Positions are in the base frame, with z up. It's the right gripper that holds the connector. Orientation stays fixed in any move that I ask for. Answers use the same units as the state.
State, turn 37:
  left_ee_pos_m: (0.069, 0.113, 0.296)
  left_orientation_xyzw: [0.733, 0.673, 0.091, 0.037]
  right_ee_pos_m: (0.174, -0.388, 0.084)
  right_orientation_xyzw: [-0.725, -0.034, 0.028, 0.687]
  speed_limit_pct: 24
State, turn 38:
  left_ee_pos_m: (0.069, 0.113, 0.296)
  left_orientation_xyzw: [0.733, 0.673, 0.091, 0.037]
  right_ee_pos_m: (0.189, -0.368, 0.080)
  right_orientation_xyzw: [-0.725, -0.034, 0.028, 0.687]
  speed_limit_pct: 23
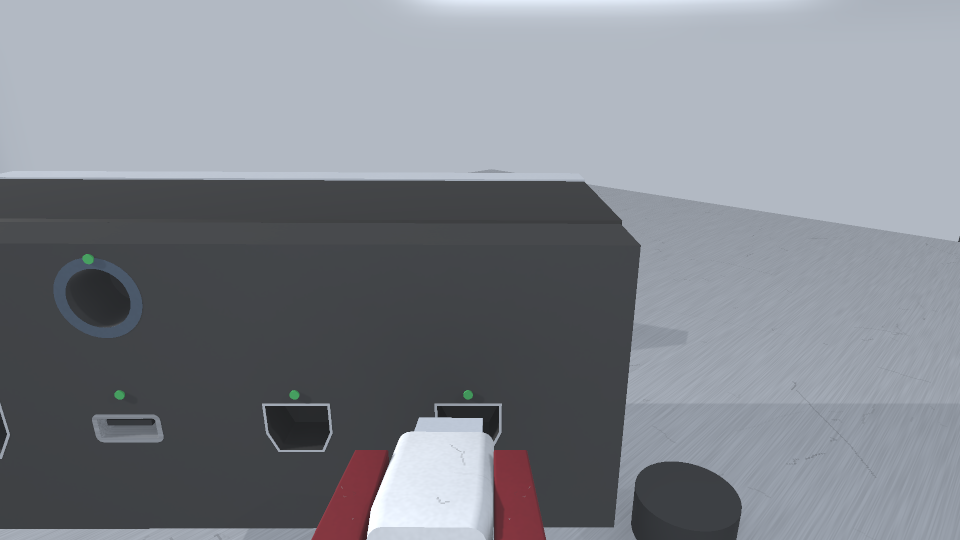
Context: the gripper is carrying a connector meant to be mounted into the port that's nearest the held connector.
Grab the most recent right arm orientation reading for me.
[-0.725, -0.034, 0.028, 0.687]

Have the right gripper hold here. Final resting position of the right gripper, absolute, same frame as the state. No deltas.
(0.189, -0.368, 0.080)
